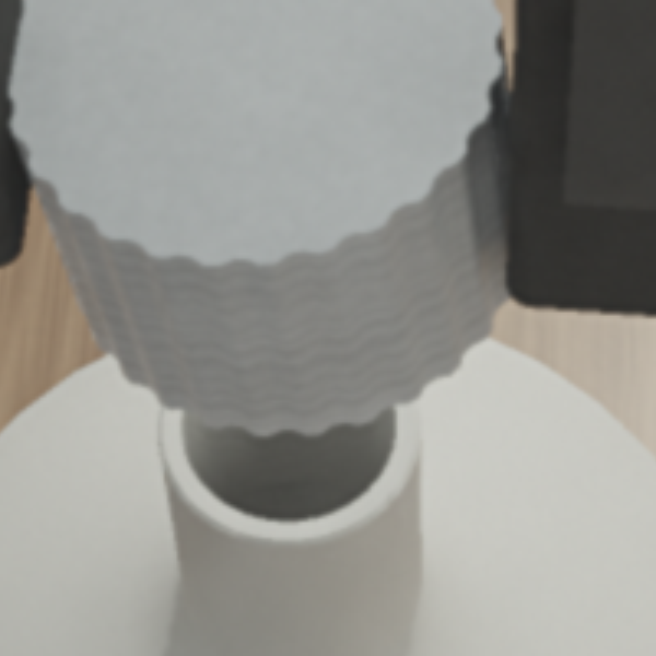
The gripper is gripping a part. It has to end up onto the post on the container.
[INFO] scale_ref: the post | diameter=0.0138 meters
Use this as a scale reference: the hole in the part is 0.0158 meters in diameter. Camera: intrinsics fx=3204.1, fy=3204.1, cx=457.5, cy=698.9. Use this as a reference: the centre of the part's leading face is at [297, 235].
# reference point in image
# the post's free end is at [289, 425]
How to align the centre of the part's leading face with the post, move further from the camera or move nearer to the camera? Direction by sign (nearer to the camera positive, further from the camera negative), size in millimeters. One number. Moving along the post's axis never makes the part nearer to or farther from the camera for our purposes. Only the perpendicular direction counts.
-1.4
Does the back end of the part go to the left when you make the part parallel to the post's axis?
No
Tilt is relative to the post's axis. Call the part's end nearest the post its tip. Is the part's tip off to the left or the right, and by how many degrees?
The right, 5°
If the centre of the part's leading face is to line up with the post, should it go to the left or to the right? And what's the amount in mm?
1.2 mm left
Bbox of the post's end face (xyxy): [157, 310, 421, 544]
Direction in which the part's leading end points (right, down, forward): [0.09, 0.42, 0.90]
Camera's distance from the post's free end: 16.7 cm
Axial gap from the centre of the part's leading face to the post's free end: 20.9 mm
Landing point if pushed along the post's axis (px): [313, 447]
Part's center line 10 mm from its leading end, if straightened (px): [288, 112]
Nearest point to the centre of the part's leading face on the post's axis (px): [269, 211]
